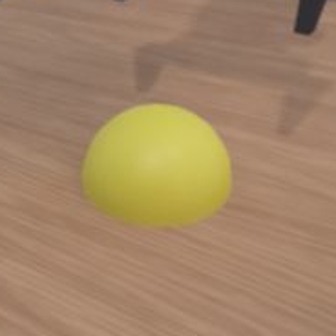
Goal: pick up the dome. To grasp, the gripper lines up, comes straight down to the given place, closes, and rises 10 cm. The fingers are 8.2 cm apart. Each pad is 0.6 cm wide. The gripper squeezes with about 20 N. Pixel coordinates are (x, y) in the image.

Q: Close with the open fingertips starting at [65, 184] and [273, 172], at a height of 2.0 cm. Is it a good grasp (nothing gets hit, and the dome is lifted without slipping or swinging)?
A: No.
